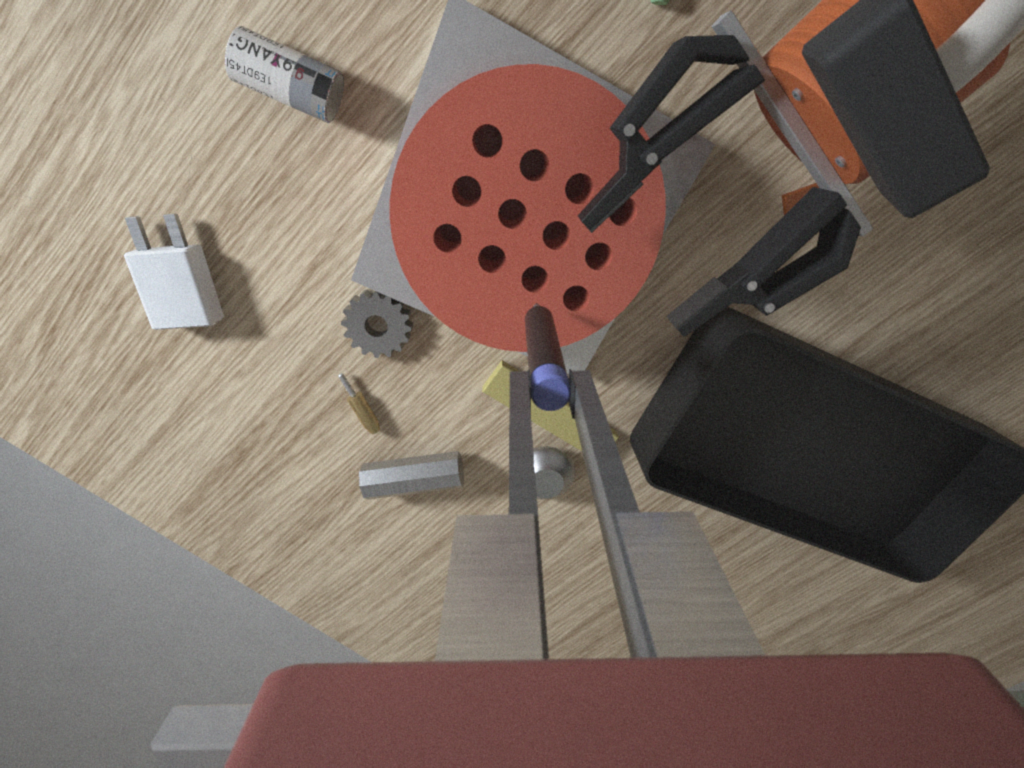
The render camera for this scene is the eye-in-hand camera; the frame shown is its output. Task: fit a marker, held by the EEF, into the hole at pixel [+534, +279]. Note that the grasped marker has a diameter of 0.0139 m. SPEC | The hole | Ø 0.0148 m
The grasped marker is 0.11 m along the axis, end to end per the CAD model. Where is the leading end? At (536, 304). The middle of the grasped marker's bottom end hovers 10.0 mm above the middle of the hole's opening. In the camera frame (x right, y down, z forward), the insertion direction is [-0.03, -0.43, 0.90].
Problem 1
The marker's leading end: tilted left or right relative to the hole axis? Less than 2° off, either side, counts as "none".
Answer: none
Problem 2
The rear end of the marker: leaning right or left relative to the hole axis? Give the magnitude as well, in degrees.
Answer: 1° left
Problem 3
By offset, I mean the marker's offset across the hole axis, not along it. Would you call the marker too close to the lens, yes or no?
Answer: No
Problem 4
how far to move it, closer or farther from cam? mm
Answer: closer, 11 mm
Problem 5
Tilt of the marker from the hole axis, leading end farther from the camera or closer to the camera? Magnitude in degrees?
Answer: 1° farther
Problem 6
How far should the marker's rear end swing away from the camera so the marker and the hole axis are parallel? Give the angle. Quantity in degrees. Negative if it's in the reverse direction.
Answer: 1
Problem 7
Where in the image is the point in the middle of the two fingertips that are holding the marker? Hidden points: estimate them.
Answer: (549, 384)
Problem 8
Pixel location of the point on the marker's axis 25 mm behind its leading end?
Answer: (538, 318)
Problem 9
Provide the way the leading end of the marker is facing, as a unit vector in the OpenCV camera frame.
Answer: [-0.01, -0.41, 0.91]
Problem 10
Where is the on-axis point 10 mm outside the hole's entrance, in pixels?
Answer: (536, 283)
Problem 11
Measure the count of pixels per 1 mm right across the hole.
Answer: 1.9
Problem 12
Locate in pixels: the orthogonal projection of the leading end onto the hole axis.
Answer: (536, 283)
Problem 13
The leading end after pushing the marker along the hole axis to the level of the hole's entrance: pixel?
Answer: (535, 299)
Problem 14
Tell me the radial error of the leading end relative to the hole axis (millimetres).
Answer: 11
